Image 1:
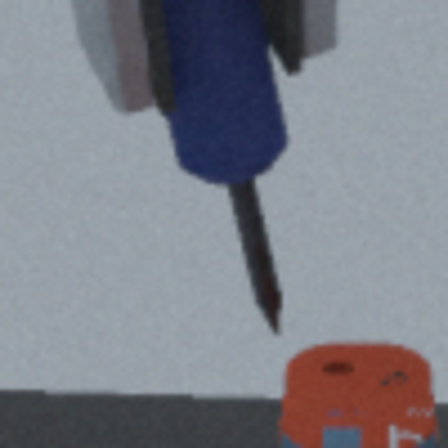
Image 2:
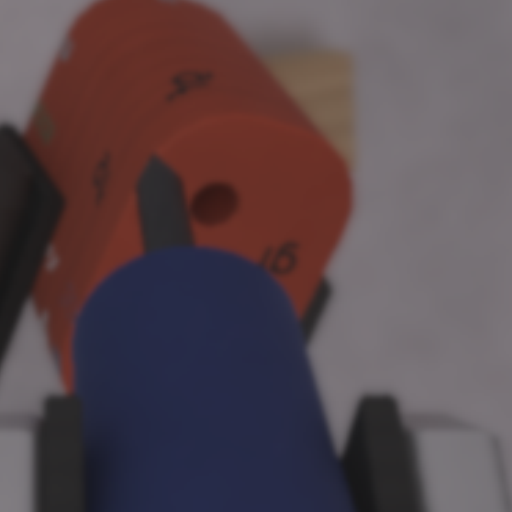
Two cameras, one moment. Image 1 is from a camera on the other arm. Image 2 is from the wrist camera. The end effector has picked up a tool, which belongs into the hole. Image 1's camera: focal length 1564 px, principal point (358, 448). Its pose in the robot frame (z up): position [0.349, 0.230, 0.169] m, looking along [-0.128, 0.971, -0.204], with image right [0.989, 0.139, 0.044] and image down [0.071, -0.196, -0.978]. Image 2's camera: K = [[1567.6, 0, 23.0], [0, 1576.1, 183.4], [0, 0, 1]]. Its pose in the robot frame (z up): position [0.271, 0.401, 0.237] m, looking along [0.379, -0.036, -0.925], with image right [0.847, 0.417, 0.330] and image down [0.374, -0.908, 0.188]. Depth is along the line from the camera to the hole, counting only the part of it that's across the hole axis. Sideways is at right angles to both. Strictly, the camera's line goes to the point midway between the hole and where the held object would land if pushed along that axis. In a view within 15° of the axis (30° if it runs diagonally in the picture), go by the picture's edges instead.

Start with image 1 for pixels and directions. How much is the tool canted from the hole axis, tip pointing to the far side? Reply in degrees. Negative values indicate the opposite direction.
4
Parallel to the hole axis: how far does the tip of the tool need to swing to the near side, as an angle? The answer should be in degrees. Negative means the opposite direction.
4
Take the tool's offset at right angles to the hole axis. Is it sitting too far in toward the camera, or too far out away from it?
Too far out away from it
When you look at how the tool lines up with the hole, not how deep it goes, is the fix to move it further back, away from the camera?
No
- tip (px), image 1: (277, 335)
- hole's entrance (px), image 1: (338, 367)
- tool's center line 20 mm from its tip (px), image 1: (238, 172)
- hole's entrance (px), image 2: (214, 205)
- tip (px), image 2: (154, 156)
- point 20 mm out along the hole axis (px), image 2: (318, 367)
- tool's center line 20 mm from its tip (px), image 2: (181, 321)
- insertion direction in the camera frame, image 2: [-0.19, -0.45, 0.87]
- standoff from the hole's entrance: 2.5 mm
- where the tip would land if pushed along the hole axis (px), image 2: (144, 139)
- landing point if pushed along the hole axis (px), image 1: (277, 355)
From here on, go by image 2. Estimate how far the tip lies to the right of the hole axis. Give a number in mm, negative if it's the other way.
-1.7
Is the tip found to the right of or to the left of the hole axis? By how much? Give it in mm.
left, 1.7 mm
